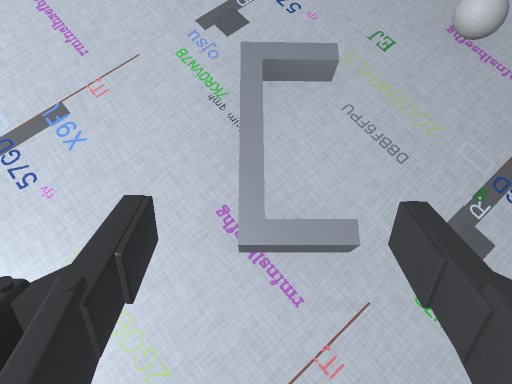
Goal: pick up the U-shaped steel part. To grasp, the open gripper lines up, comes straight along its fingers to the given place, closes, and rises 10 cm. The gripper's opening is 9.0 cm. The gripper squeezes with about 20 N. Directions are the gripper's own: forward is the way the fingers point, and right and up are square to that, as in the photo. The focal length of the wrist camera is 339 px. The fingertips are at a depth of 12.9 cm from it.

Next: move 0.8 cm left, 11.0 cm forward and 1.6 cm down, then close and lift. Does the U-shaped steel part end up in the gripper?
Yes

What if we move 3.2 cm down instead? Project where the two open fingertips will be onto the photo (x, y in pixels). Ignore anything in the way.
(164, 280) and (376, 284)
